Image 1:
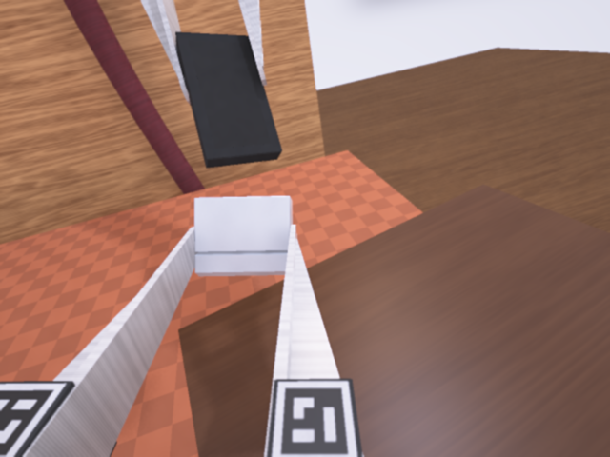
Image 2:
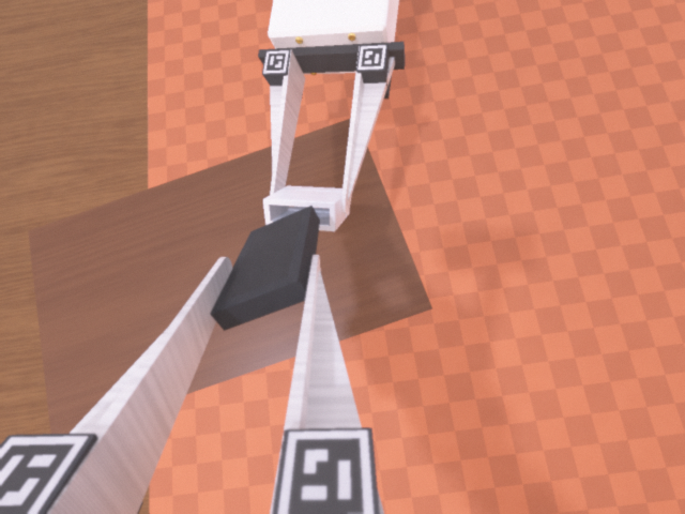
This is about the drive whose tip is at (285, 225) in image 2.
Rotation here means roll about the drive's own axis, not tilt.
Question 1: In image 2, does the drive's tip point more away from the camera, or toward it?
Away

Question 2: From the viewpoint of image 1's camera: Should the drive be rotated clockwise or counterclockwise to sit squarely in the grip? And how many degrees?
23° counterclockwise

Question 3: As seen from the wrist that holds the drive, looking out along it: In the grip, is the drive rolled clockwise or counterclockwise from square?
Counterclockwise
